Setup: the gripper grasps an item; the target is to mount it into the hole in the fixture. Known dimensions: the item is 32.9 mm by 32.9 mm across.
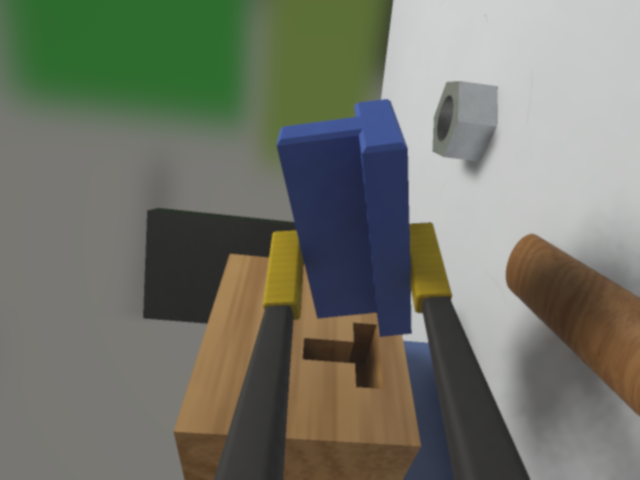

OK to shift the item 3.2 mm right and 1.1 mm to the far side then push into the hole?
Not yet. That move goes the wrong way. Tilt the item's back end 14° right and 3° to the far side, pivoting on its tip. Shift the item 3.2 mm left and 1.1 mm to the far side. Then guide it straight in.
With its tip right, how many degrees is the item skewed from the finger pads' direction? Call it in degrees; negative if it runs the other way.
3
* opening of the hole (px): [342, 351]
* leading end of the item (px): [360, 305]
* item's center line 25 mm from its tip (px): [354, 255]
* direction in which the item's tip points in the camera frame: [0.13, 0.78, 0.61]
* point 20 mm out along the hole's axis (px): [348, 320]
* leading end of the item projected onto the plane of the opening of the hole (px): [348, 355]
